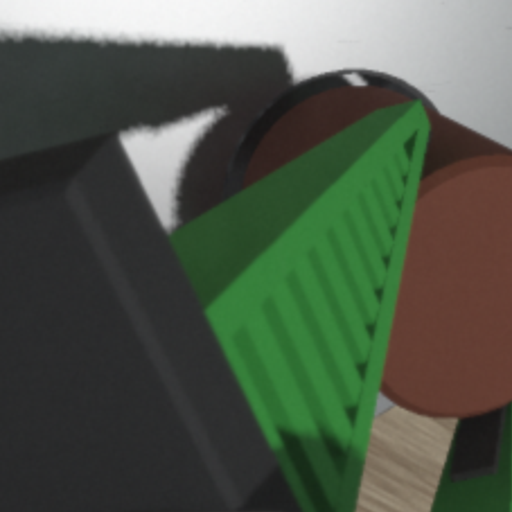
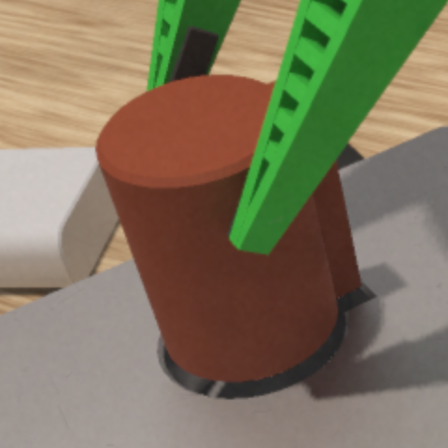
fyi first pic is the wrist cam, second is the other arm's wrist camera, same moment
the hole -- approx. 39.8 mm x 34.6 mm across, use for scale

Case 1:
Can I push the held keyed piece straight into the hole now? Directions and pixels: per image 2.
Yes. It's lined up and straight, so slide it straight in.
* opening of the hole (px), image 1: [346, 189]
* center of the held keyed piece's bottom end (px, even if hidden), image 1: [349, 191]
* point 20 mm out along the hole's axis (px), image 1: [401, 229]
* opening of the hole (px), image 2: [253, 331]
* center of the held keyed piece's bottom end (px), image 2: [252, 325]
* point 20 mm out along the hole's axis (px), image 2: [228, 245]
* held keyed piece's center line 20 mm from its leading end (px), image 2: [227, 239]
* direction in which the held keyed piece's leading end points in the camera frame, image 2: [0.10, 0.70, 0.71]
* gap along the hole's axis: 1.3 mm
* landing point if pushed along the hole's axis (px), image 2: [254, 331]
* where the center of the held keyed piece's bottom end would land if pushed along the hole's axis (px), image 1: [345, 189]
